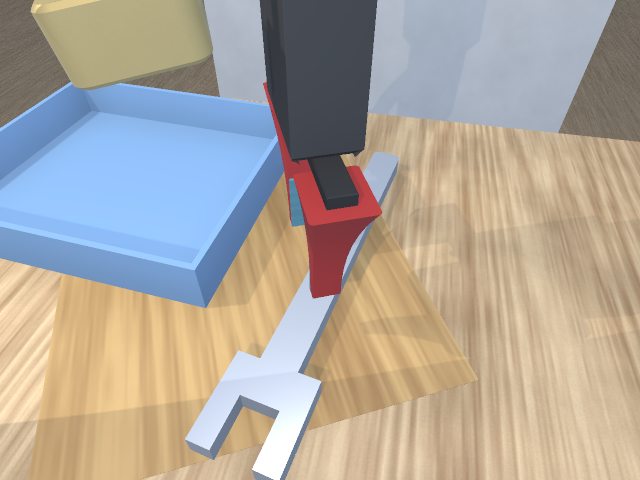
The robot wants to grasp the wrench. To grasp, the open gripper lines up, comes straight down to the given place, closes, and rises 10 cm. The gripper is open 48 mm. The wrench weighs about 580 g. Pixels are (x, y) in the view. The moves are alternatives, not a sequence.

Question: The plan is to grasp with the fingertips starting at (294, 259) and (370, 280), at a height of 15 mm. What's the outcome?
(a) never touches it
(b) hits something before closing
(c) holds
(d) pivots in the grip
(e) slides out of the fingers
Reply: a

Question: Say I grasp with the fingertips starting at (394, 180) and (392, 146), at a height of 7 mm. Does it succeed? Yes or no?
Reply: No

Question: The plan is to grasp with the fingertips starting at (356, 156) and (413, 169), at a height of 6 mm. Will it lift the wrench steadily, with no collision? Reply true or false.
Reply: false

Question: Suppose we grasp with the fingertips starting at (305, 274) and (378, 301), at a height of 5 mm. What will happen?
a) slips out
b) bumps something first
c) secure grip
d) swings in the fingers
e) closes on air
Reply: c

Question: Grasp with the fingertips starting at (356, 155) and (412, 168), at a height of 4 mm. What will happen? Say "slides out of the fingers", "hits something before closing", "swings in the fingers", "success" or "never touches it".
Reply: swings in the fingers

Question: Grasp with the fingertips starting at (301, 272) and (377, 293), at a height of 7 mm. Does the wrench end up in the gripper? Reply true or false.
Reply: true
